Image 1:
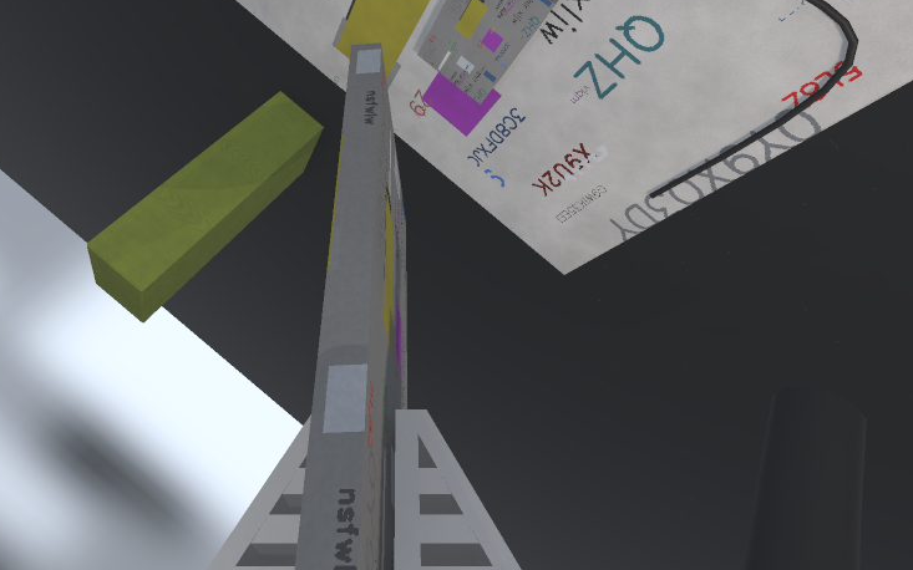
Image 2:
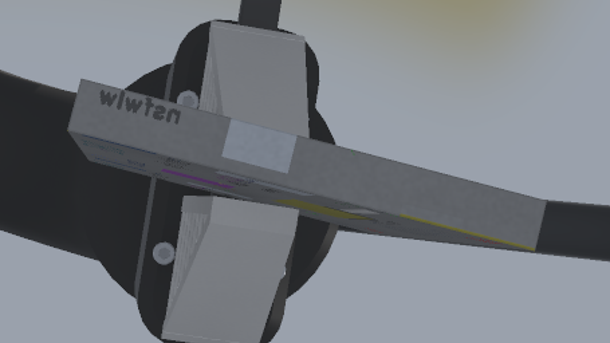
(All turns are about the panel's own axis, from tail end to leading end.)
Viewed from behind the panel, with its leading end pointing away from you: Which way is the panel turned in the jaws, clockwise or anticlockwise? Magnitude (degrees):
Anticlockwise, 5.5 degrees
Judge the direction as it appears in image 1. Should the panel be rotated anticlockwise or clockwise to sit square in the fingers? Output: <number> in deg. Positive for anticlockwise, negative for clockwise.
-5.5
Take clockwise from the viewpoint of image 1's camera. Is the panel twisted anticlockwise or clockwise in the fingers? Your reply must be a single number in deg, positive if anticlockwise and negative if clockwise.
5.5
